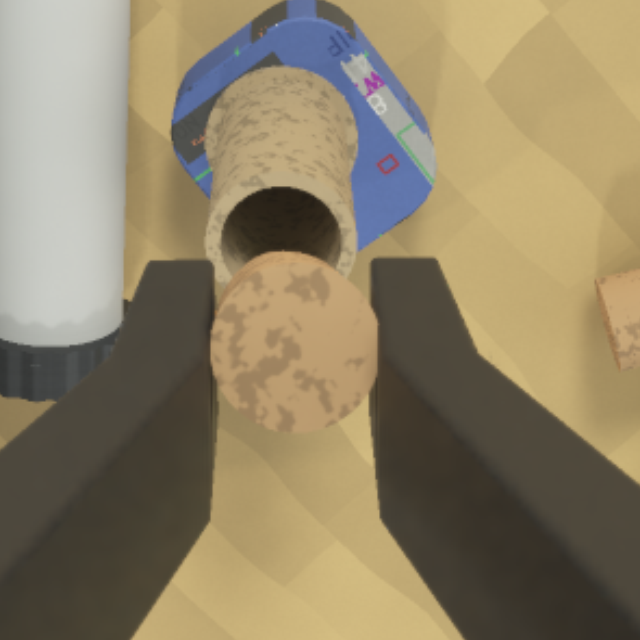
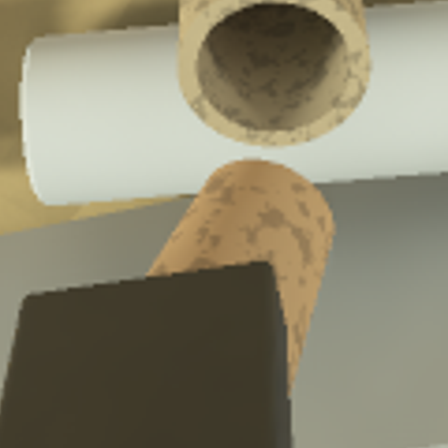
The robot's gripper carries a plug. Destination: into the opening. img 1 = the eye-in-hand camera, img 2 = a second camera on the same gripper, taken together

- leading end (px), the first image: [280, 303]
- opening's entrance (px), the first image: [281, 243]
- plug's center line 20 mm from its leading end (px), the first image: [286, 320]
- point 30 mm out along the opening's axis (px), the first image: [280, 331]
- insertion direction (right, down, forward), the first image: [0.01, -0.37, 0.93]
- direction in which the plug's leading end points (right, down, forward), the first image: [-0.03, -0.08, 1.00]
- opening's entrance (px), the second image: [273, 68]
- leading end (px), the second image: [266, 216]
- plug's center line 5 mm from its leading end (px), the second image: [251, 251]
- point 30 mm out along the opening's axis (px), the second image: [281, 257]
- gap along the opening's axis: 24 mm
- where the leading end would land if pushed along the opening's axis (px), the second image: [262, 70]
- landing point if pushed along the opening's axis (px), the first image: [280, 234]
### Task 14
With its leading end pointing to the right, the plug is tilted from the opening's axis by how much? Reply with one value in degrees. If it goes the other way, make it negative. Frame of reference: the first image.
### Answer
-2
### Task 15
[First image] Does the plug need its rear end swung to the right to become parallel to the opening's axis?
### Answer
no
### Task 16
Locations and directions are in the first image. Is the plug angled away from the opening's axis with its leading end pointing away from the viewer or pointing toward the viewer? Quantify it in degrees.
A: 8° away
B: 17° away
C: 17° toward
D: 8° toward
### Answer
B
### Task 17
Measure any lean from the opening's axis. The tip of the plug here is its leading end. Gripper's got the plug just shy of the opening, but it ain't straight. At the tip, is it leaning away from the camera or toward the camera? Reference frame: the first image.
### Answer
Away
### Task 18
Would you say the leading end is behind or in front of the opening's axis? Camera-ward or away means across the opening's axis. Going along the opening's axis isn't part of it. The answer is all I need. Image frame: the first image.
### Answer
in front
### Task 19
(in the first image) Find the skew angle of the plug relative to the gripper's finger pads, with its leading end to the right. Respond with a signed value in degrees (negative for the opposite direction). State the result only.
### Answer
-2
